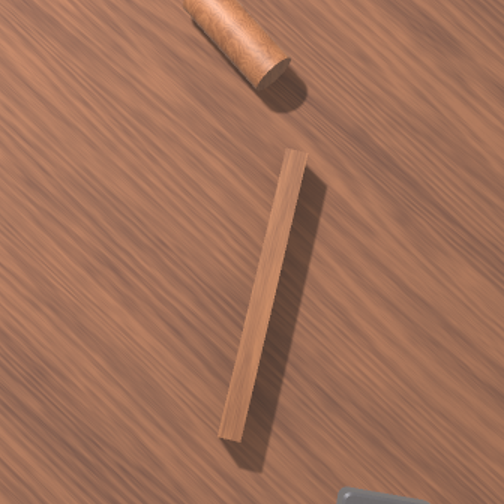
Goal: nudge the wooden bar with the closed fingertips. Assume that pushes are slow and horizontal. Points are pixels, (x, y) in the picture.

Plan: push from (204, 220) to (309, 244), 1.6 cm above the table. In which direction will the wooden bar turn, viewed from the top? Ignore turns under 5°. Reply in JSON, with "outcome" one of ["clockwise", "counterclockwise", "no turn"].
{"outcome": "clockwise"}

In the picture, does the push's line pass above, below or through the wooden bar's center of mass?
Above it

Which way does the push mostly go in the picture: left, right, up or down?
right
